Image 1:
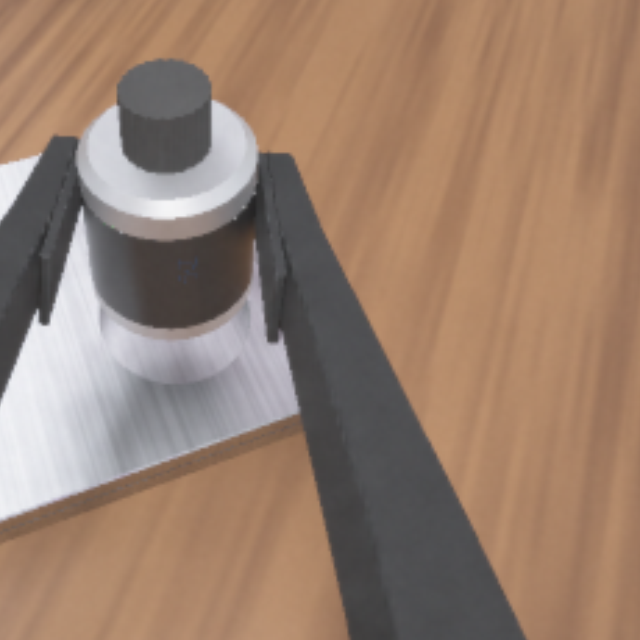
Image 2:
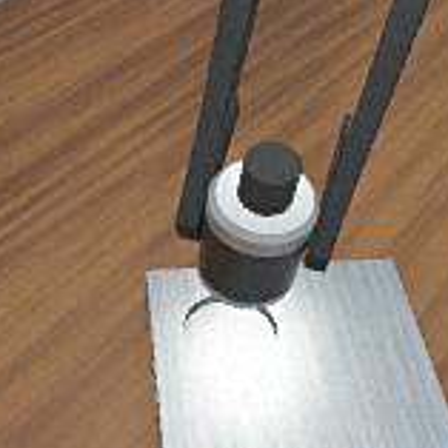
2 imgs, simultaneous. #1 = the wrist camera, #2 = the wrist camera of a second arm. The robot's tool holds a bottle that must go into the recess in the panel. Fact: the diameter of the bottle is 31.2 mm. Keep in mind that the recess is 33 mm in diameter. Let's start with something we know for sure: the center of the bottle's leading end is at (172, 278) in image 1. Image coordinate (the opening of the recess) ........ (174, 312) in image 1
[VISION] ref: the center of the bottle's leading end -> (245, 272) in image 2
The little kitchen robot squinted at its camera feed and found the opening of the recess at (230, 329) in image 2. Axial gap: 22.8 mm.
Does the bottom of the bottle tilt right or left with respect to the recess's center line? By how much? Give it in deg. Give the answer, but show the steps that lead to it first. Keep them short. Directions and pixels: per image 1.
Bottom at (172, 278)
30 mm back along its center line: (167, 167)
If it were straight, that would be at (176, 179)
The difference has a component of 9.4 px left
At about 5.76 px/mm, that's 9.4 / 5.76 = 1.6 mm
Its rear end leans asin(1.6 / 30) = 3° that way, so its bottom points right
Answer: 3 degrees right
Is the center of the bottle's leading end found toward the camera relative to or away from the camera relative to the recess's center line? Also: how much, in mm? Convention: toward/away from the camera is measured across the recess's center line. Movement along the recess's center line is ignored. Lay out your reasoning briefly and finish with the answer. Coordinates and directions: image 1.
Image 1: bottom at (172, 278), recess at (174, 312)
Image 2: bottom at (245, 272), recess at (230, 329)
Let g be the gap along the axis, d the offset away from image 1's camera, and s the offset to the right in image 1
s ≈ -0.7 mm
In image 1 it looks 6.4 mm out along the axis: 0.53 g + 0.85 d = 6.4
In image 2 it looks 18.9 mm out along the axis: 0.61 g - 0.79 d + 0.09 s = 18.9
Solving: g = 22.6 mm, d = -6.6 mm
Answer: 6.6 mm toward
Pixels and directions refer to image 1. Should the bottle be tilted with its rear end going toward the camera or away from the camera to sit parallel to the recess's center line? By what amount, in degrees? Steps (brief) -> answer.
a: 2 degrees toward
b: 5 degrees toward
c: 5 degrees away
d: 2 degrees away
Bottom at (172, 278)
30 mm back along its center line: (167, 167)
If it were straight, that would be at (176, 179)
The difference has a component of 11.9 px away from the camera
At about 4.45 px/mm, that's 11.9 / 4.45 = 2.7 mm
Its rear end leans asin(2.7 / 30) = 5° that way, so its bottom points toward the camera
Answer: b
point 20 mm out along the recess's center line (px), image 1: (176, 258)
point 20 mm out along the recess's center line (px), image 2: (237, 292)
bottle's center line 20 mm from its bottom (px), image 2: (255, 232)
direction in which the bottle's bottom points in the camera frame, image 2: [-0.05, 0.48, 0.88]
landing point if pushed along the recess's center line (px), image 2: (237, 316)
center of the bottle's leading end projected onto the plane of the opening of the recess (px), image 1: (170, 339)
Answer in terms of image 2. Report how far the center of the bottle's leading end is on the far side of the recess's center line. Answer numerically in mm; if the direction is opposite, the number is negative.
6.4
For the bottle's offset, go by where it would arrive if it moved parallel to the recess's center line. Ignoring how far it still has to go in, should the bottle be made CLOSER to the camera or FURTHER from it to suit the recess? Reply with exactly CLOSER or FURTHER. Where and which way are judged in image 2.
CLOSER
